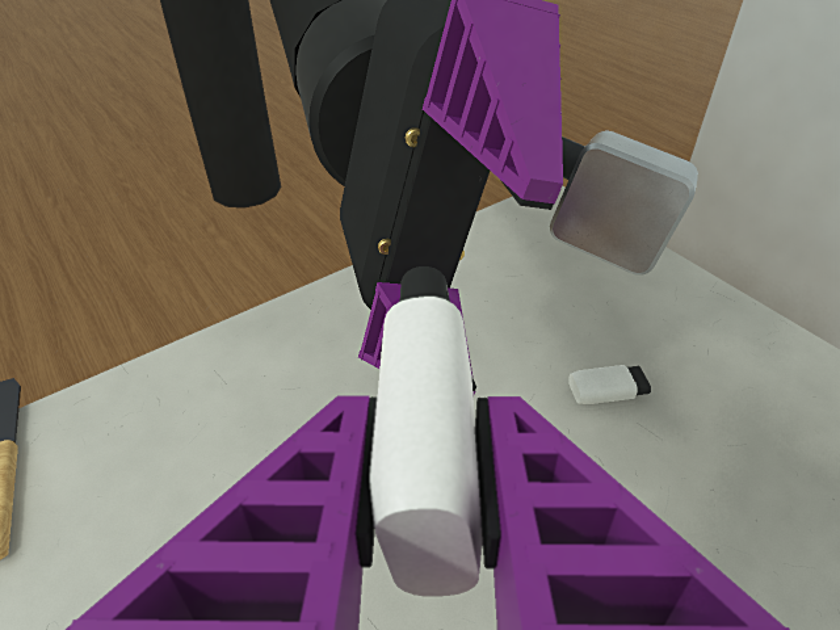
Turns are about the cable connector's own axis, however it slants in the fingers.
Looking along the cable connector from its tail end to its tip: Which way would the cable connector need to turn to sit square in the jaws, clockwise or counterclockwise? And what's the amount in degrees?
9° clockwise
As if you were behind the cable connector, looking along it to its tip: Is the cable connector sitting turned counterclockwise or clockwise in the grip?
counterclockwise
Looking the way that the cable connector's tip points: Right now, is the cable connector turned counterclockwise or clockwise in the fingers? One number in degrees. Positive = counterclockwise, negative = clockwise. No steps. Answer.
9
